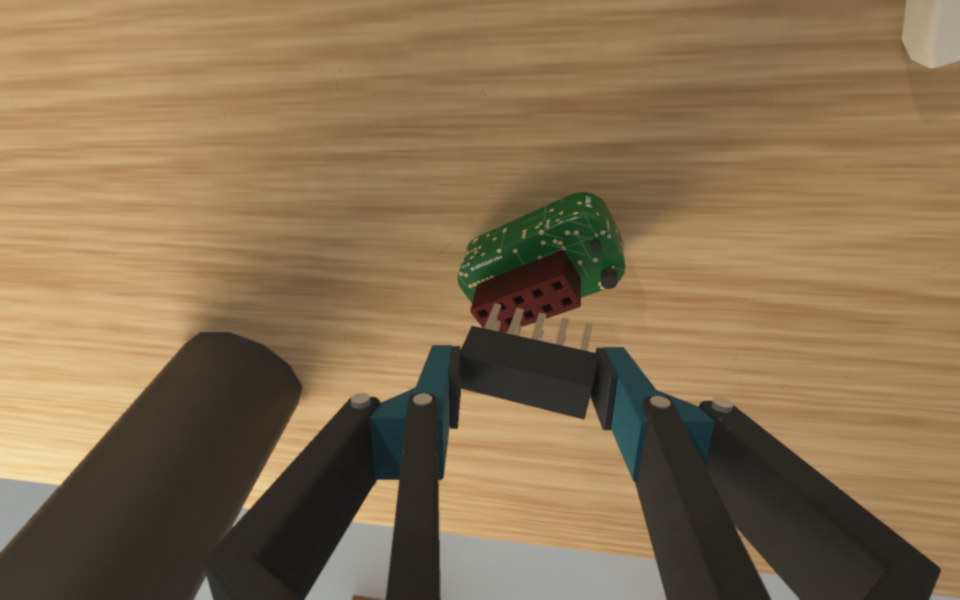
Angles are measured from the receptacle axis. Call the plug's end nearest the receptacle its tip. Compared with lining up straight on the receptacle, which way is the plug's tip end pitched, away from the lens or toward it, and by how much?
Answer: Toward the lens, 2°

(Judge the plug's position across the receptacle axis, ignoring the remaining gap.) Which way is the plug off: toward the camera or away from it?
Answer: Toward the camera, 4.9 mm.

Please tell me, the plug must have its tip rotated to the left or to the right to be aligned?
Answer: To the left.

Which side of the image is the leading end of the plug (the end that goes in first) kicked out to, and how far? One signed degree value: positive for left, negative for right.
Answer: -9°

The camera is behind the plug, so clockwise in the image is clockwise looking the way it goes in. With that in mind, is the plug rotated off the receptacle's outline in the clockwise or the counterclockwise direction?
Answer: It's rotated off in the clockwise direction.

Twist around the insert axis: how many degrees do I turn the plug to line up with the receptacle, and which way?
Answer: 32°, counterclockwise

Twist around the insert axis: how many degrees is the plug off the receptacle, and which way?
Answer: 32°, clockwise

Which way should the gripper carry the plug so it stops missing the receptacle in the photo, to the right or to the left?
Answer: It should carry it to the left.
